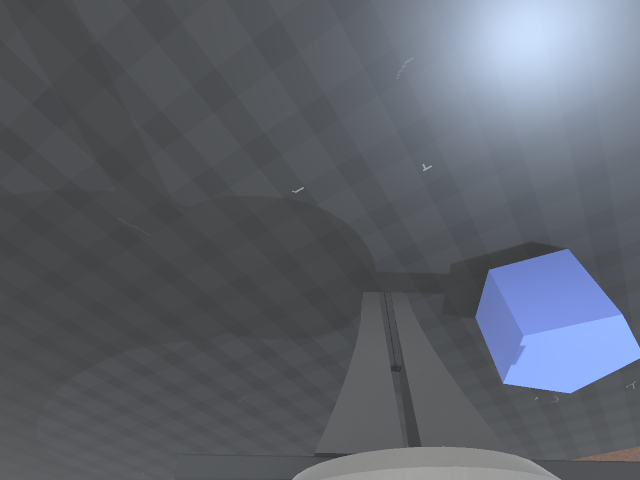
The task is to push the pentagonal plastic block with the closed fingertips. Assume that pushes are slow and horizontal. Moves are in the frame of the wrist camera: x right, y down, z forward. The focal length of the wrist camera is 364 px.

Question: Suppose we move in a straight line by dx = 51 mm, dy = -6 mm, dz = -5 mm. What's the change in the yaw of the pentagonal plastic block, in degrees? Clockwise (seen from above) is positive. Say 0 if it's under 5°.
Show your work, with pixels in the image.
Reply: The push goes from [383, 295] to [517, 282].
In the image, it goes mostly right.
The center of mass is at [548, 322]. Projected to the push's height, it's at [537, 305].
The push's line passes above the center of mass.
Pushing right, above the center of mass, turns it clockwise.
Answer: 25
